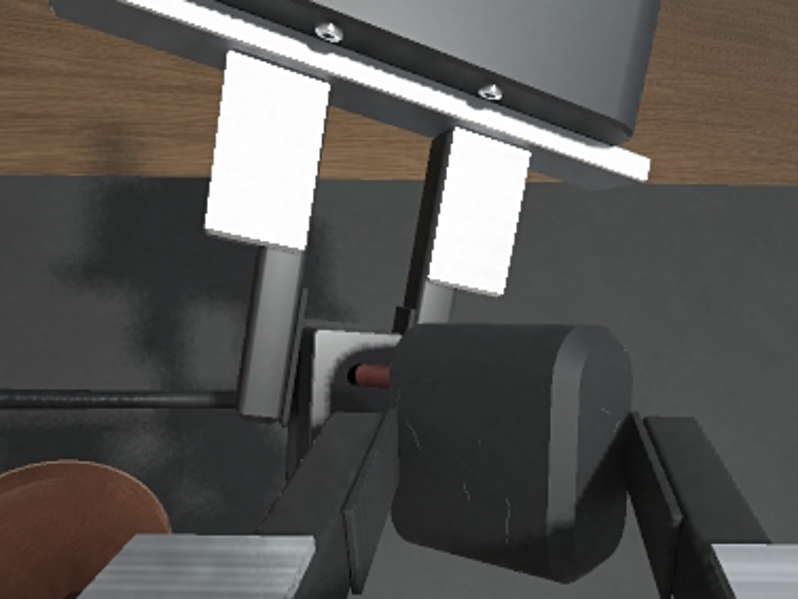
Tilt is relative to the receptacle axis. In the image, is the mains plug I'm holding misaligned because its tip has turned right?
No

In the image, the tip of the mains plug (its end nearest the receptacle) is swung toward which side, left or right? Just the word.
left

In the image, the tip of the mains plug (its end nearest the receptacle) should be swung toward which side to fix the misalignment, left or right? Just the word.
right

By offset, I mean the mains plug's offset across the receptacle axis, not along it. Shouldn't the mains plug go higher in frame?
No

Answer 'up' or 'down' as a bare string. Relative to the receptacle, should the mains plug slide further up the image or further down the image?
down

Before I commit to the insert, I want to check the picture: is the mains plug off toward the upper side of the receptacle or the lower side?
It's off toward the upper side in the picture.

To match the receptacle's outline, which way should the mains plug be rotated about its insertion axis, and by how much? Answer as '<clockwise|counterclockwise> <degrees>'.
clockwise 3

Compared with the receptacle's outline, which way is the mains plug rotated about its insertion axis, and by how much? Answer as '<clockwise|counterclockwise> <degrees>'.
counterclockwise 3

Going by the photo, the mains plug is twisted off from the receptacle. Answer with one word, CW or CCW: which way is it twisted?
CCW

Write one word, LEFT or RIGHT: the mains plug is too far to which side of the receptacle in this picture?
LEFT

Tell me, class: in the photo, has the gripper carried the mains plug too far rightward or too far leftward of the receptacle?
It has carried it too far leftward.
